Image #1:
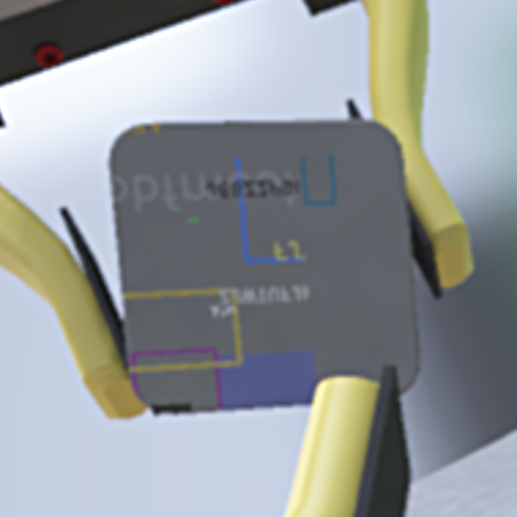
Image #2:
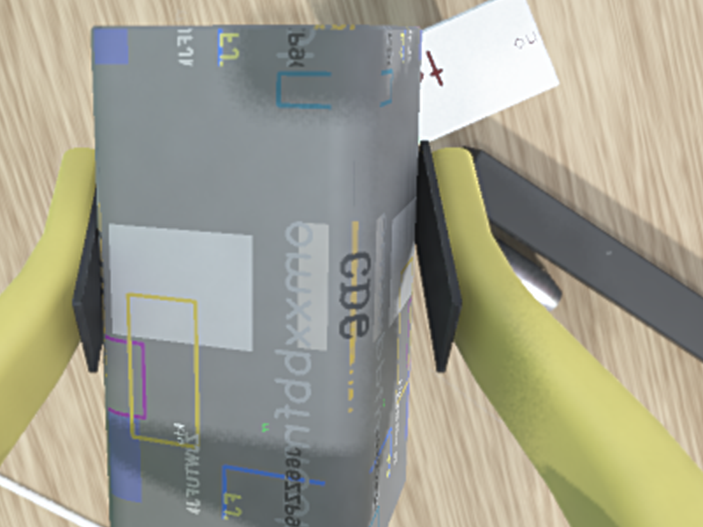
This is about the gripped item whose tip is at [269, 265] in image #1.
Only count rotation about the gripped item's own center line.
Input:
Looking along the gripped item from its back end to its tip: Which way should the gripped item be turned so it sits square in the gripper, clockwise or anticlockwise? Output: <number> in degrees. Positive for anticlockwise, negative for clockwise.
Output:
-19
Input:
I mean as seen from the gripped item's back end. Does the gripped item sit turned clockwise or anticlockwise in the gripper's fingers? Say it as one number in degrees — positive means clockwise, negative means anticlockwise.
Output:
-19
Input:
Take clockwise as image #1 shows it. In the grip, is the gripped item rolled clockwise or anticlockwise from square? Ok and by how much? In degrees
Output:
19° clockwise
